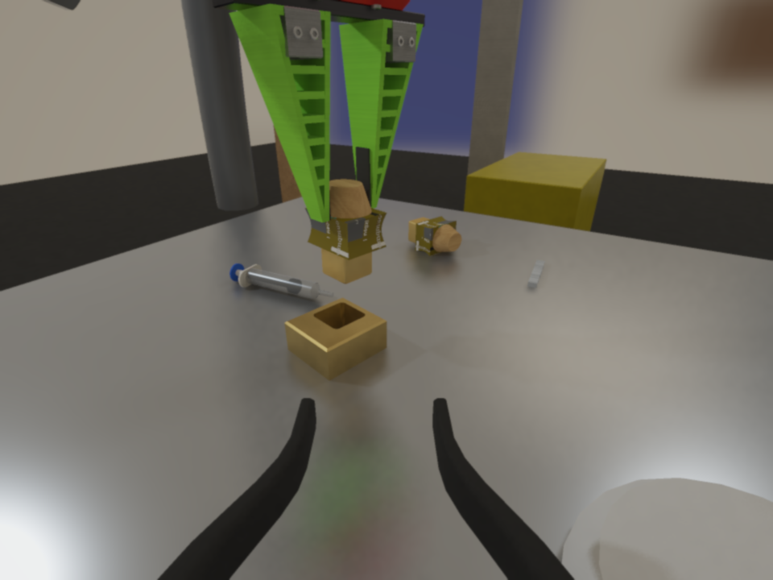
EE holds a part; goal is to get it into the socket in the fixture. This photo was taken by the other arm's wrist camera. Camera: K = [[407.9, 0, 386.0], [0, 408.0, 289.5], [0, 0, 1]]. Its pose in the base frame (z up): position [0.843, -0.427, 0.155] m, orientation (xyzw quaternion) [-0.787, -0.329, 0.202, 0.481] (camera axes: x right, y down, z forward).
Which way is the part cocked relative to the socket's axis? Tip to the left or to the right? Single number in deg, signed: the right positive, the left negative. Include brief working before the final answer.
Tip at (347, 273)
50 mm back along its center line: (345, 191)
If it were straight, that would be at (343, 191)
The difference has a component of 1.8 px to the right
At about 1.81 px/mm, that's 1.8 / 1.81 = 1.0 mm
Its upper end leans asin(1.0 / 50) = 1° that way, so its tip points to the left
=> -1
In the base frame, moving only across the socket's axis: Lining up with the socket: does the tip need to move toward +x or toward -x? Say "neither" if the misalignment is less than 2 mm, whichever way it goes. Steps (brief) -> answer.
Move to the right ≈ -6.4 mm, along [0.61, 0.79, 0.00]
Move further from the camera ≈ -0.1 mm, along [-0.79, 0.61, 0.00]
x: -6.4 × 0.61 + -0.1 × -0.79 = -3.8 mm
=> -x
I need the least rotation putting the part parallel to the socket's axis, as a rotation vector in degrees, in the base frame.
[1, -1, 0]
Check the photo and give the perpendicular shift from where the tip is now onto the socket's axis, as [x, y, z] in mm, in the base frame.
[-3.8, -5.2, 0.0]
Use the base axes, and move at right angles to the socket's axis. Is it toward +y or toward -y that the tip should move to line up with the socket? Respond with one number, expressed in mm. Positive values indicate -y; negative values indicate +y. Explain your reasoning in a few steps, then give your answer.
Move to the right ≈ -6.4 mm, along [0.61, 0.79, 0.00]
Move further from the camera ≈ -0.1 mm, along [-0.79, 0.61, 0.00]
y: -6.4 × 0.79 + -0.1 × 0.61 = -5.1 mm
=> 5.1
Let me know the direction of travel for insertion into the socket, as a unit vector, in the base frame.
[0.00, 0.00, -1.00]
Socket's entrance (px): (339, 314)
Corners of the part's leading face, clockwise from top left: (322, 273), (349, 263), (371, 273), (345, 284)
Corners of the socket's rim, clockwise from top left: (311, 314), (342, 301), (367, 315), (336, 330)
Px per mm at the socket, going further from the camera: 0.8
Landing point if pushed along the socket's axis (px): (349, 314)
